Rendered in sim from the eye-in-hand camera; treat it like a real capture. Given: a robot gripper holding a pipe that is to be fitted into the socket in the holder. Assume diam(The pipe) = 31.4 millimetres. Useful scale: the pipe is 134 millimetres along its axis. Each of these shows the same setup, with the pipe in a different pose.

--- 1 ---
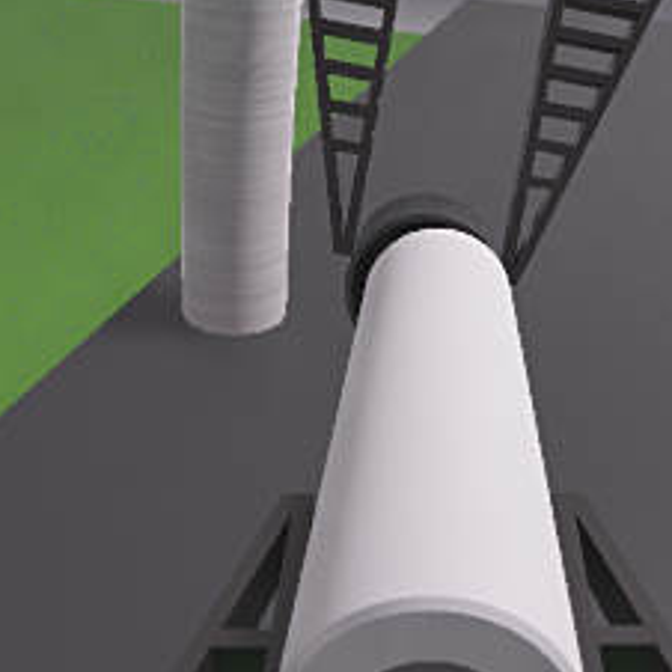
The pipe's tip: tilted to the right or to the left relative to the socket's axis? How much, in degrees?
right, 1 degree
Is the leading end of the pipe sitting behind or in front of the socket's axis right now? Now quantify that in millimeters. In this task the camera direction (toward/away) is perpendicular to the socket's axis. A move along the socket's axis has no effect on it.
behind, 0.4 mm
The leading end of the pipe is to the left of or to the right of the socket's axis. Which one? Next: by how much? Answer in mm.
right, 2.9 mm
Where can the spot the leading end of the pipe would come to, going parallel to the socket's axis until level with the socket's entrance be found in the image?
[437, 293]

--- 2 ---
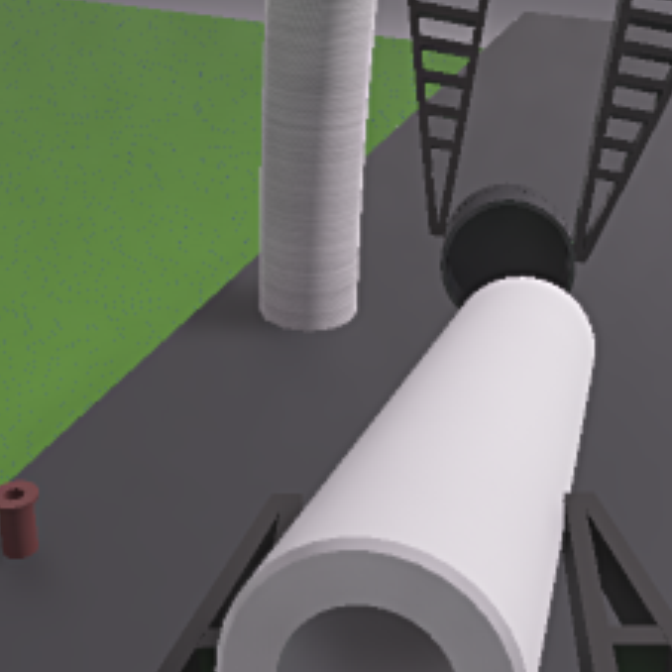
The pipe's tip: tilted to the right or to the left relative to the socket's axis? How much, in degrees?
right, 8 degrees
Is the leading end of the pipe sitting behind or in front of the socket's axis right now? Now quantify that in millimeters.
behind, 6.2 mm
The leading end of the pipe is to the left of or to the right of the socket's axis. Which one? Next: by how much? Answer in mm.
right, 1.5 mm
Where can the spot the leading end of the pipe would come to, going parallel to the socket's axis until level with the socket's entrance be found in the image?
[515, 288]

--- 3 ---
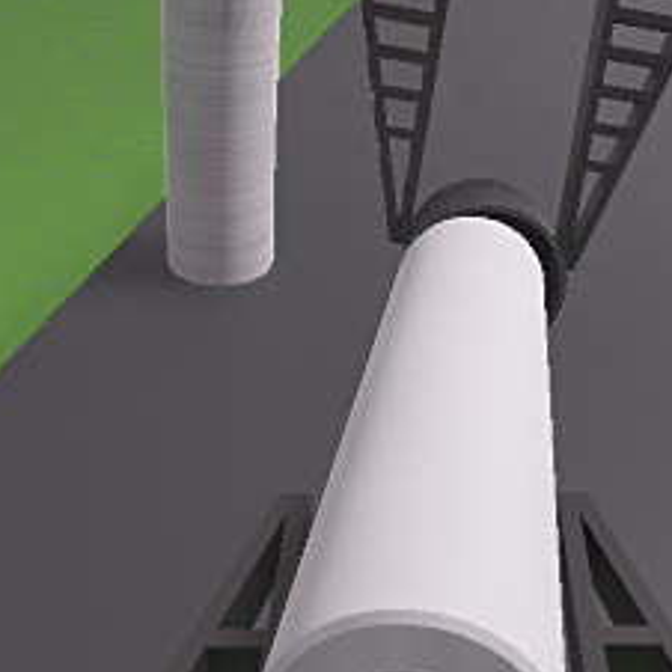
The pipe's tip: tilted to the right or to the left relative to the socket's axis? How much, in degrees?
right, 7 degrees
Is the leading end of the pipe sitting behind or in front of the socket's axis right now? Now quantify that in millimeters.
in front, 1.0 mm
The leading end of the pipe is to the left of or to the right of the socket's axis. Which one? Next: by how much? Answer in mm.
left, 3.8 mm
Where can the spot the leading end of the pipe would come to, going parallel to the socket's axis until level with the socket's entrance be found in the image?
[469, 282]

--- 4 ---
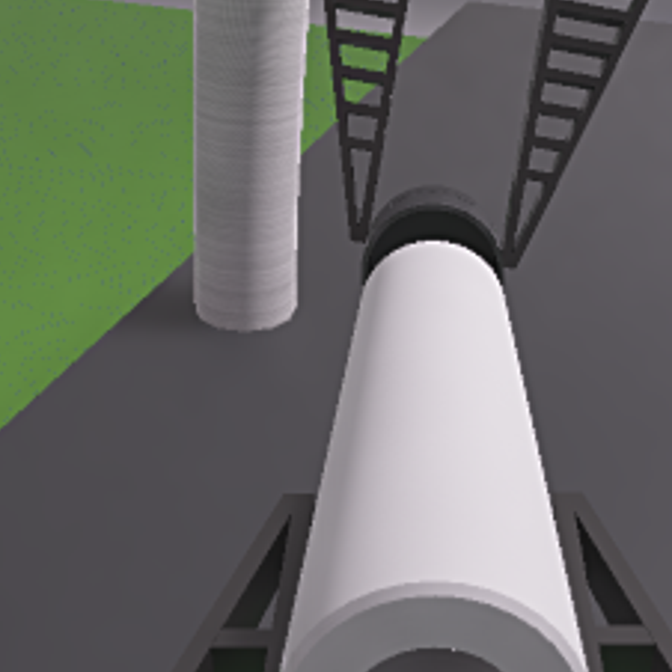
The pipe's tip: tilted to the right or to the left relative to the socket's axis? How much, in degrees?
0 degrees
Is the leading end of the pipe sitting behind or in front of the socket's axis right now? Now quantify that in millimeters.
0.0 mm
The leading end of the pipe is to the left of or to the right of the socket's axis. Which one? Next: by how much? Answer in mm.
0.0 mm
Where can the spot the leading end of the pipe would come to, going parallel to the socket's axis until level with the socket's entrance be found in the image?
[432, 274]

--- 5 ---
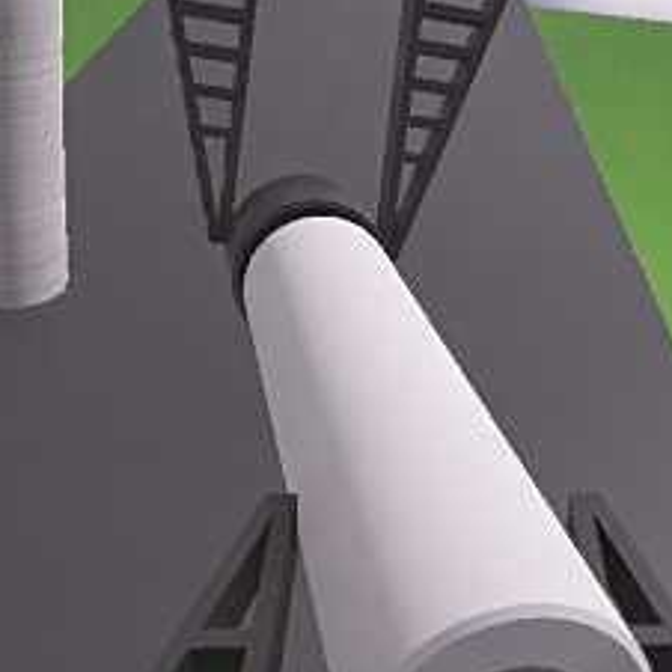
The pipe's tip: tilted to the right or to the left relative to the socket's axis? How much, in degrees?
0 degrees
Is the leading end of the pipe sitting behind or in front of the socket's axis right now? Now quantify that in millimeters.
0.0 mm
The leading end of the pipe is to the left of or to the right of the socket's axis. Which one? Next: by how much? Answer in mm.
right, 0.1 mm
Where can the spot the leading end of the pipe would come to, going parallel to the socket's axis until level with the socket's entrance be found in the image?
[314, 277]

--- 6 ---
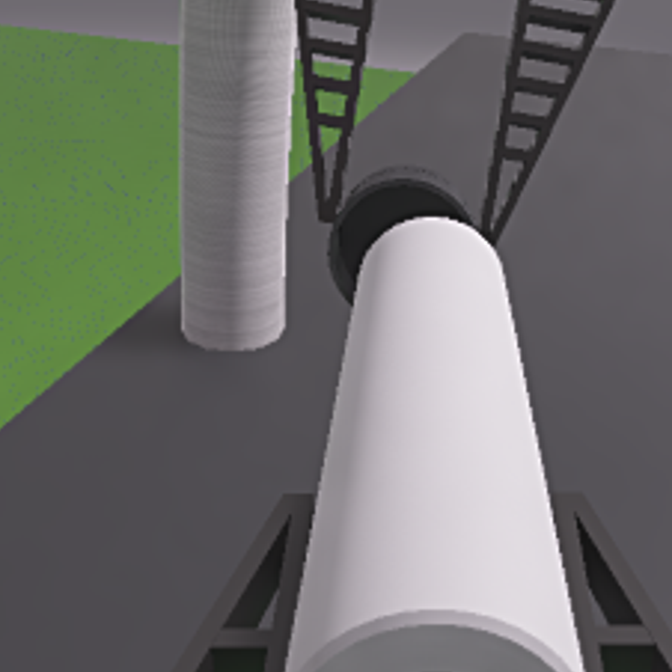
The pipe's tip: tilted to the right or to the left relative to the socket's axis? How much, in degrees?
0 degrees
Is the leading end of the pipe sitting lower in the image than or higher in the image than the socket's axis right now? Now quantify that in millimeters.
lower, 3.4 mm
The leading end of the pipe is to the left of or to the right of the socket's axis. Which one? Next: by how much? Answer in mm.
right, 6.4 mm
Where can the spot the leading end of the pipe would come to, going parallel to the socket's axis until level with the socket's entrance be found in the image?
[431, 268]

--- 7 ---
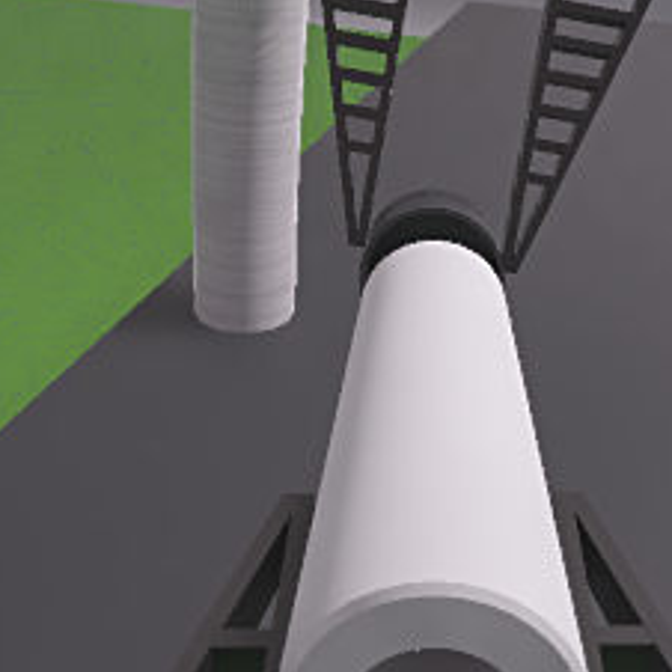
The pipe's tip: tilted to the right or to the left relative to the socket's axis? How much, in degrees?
0 degrees
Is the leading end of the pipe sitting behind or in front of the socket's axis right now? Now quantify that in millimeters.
in front, 0.1 mm
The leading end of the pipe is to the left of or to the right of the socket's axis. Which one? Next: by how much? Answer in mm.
right, 0.3 mm
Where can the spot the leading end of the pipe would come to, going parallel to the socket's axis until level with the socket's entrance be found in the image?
[433, 278]
